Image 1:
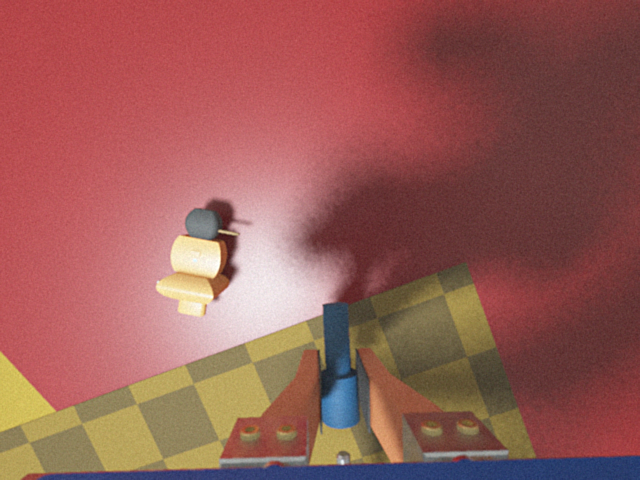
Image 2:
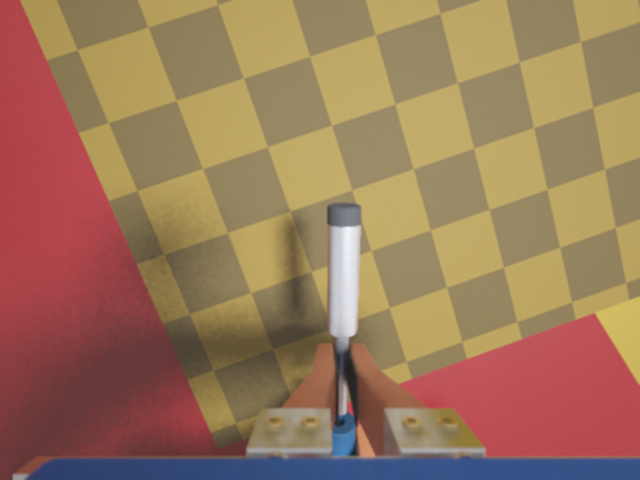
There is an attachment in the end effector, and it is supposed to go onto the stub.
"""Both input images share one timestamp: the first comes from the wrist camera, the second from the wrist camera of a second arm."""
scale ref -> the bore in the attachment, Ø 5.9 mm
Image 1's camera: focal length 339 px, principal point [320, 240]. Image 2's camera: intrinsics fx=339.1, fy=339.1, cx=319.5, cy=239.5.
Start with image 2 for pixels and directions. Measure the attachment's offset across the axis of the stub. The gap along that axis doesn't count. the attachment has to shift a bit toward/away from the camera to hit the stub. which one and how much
toward, 5.6 mm
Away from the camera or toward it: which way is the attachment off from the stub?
away
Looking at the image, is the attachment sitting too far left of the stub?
Yes
